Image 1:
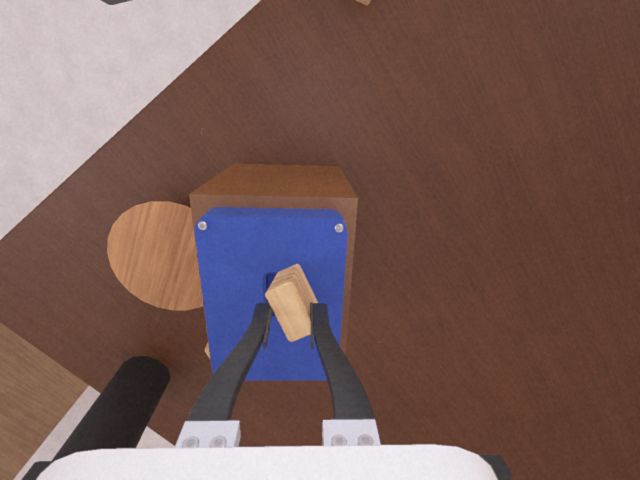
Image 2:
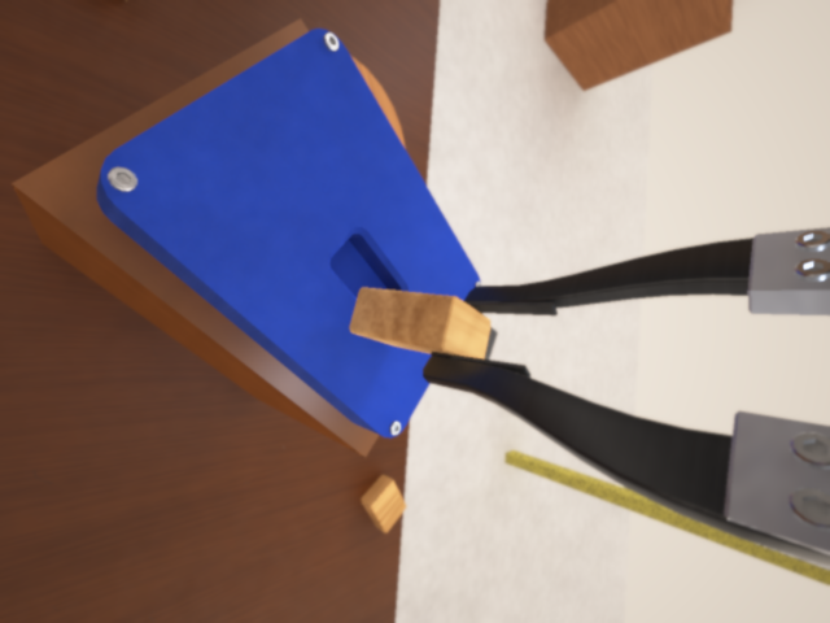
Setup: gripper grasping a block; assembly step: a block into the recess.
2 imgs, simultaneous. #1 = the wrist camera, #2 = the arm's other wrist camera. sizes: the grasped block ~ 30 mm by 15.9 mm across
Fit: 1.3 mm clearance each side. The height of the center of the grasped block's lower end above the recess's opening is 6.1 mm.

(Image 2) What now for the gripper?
Tilt the block's back end 5° toward the top of the picture and 11° toward the viewer, pivoting on its leading end. Twist it 27° clockwise, as seen from its back end. Move the block 1.50 cm toward the top of the picture. Then guide it straight in.
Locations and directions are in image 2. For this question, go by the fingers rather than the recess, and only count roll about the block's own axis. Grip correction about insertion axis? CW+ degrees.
+26°
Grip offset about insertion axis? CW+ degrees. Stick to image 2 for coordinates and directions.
-26°
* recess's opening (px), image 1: (280, 297)
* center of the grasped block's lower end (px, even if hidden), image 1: (297, 289)
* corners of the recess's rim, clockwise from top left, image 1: (265, 274), (294, 275), (294, 317), (266, 317)
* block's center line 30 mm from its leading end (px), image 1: (292, 308)
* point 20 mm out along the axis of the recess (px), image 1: (277, 315)
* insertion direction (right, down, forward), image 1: [-0.04, -0.38, 0.93]
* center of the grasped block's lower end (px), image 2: (380, 319)
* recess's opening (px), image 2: (372, 278)
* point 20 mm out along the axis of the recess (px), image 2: (408, 276)
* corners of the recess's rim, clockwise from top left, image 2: (360, 228), (407, 291), (383, 325), (329, 262)
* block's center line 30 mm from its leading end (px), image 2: (453, 330)
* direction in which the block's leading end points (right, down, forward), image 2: [-0.82, -0.11, 0.56]
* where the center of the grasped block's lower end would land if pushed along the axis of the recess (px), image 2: (370, 318)
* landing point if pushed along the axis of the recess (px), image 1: (298, 284)
